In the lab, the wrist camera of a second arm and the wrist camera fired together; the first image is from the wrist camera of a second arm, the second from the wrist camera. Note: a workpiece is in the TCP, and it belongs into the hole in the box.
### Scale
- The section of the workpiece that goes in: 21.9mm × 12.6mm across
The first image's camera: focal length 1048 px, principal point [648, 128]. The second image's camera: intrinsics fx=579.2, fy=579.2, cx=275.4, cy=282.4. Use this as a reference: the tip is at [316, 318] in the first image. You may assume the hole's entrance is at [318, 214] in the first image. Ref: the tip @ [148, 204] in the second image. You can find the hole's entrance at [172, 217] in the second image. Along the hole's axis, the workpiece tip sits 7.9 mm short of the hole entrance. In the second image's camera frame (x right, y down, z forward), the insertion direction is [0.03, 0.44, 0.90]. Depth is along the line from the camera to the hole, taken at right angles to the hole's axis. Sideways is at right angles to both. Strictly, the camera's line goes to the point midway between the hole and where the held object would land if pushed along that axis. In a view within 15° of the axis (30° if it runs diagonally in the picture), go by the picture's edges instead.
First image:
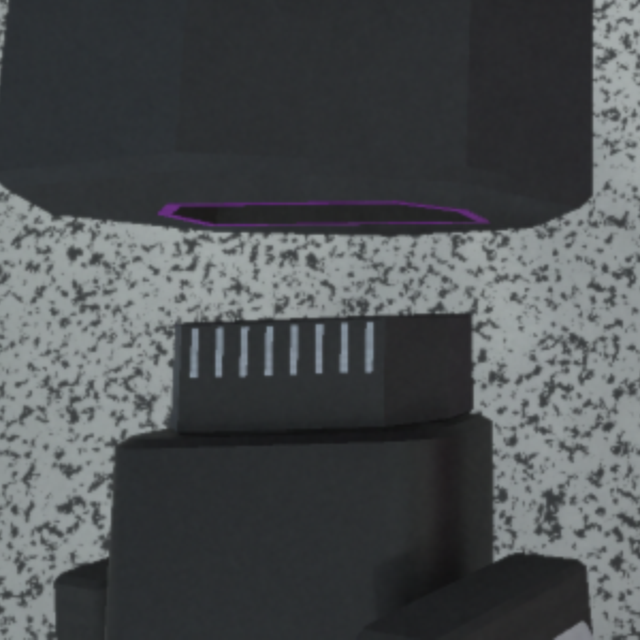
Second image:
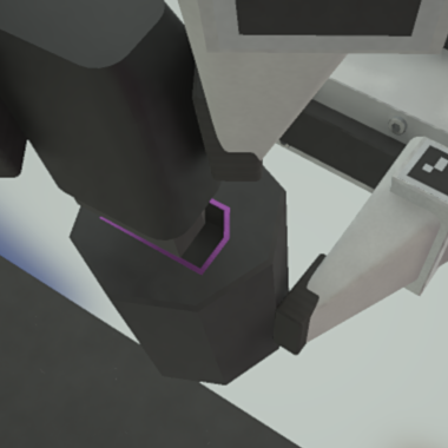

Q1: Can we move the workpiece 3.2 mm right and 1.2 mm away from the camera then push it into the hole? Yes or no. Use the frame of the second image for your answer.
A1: No. Turn the workpiece 2° clockwise, as seen from its back end. Then make that move, and guide it straight in.
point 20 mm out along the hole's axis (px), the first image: [303, 485]
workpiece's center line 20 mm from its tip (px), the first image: [311, 587]
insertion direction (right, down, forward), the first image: [-0.01, -0.98, 0.19]
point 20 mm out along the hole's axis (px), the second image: [148, 148]
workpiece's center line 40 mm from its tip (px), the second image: [73, 14]
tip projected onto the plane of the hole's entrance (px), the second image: [158, 227]
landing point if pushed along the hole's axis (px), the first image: [322, 218]
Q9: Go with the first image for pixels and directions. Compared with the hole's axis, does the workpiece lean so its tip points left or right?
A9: left
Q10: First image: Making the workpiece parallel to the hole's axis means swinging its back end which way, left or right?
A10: left
